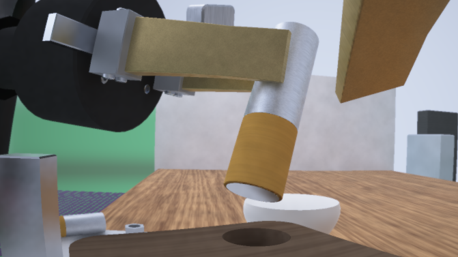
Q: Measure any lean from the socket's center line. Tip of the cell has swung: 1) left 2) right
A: 1
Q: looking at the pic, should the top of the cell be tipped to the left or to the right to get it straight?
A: left
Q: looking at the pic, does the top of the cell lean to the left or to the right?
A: right
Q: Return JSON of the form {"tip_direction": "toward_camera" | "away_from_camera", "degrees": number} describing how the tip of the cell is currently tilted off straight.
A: {"tip_direction": "toward_camera", "degrees": 23}
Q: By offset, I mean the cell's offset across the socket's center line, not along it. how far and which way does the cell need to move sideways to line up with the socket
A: 1 mm right
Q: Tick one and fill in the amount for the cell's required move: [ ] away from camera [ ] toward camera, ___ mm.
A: Toward camera, 6 mm
